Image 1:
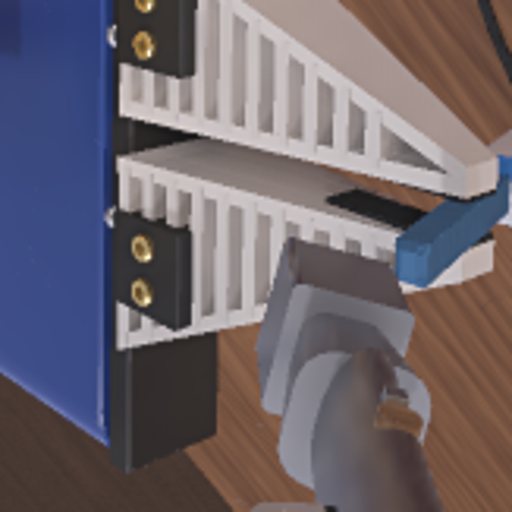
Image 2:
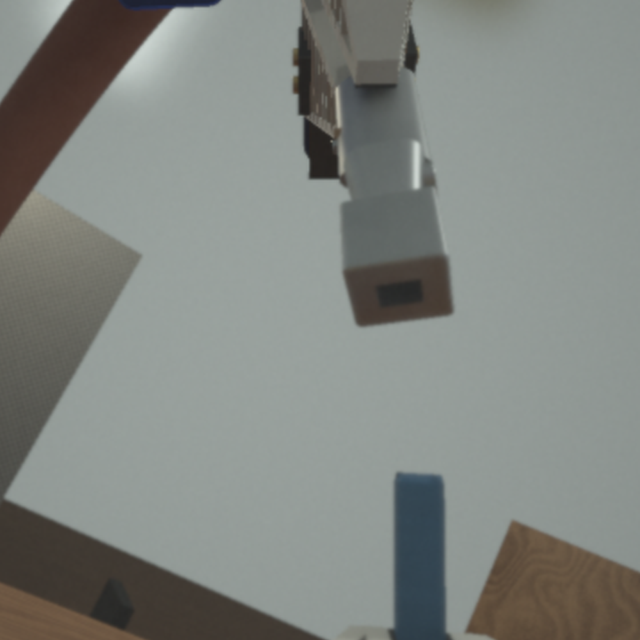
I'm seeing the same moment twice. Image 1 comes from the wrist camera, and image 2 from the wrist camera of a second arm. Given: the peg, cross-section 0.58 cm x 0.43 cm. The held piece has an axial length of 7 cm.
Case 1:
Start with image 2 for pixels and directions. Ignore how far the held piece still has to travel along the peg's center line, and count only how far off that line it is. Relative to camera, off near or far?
Near
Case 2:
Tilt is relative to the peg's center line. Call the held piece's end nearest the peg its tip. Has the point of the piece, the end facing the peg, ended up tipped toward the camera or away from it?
Toward the camera
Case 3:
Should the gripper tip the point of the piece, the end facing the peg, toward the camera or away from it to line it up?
Away from it
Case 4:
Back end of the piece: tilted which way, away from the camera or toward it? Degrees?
Away from the camera, 30°
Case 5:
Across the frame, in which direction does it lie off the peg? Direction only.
left
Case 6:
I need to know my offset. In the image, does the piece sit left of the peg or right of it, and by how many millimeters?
Left of it, 2.5 mm
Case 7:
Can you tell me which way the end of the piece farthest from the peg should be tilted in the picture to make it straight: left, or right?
Right
